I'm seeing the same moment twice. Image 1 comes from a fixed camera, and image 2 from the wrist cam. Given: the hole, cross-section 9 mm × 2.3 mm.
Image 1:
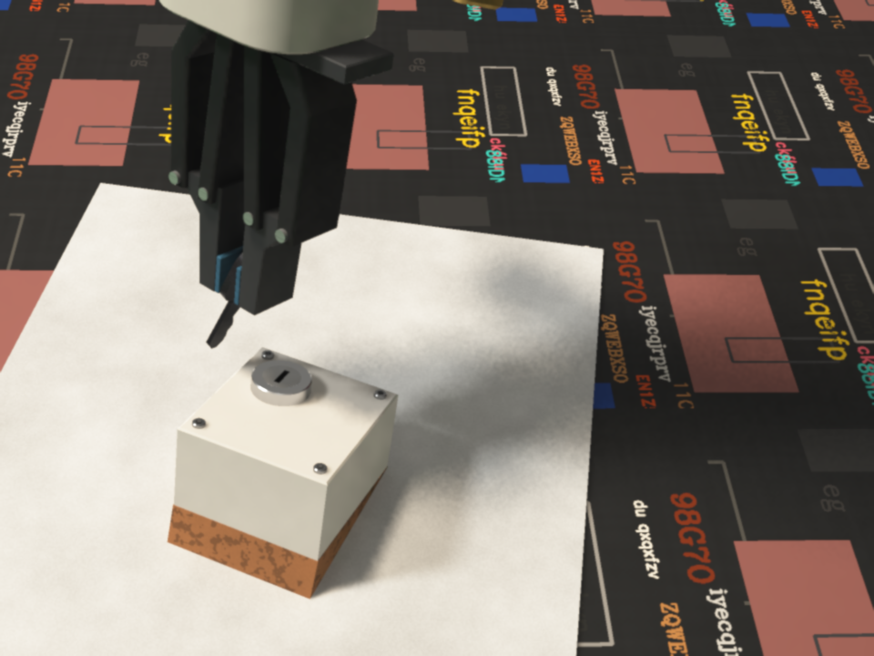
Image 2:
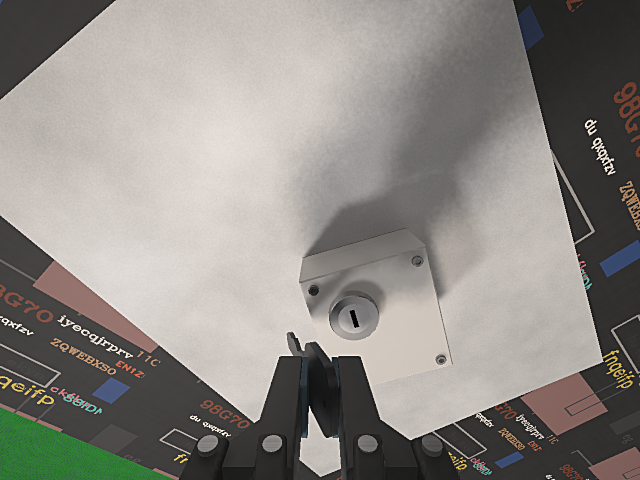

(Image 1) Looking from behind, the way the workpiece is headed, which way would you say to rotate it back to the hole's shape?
Counterclockwise.
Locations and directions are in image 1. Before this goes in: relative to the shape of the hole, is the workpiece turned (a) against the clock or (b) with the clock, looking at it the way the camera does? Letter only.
b
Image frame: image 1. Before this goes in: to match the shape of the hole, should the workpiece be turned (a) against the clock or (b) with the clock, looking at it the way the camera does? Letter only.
a
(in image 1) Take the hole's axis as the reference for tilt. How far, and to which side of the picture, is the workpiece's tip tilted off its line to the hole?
19° to the left
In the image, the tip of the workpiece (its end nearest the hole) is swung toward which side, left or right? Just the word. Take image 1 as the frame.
left
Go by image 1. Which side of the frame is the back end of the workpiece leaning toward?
Right
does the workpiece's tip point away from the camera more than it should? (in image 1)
yes
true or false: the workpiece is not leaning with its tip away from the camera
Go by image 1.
false
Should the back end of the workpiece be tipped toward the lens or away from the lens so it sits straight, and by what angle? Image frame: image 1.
Away from the lens, 9°
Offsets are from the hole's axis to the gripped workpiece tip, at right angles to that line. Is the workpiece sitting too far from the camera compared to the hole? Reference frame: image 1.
Yes
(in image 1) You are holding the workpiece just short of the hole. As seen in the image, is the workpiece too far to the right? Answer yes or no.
No
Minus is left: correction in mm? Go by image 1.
26.9 mm
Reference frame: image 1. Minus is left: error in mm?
-26.9 mm
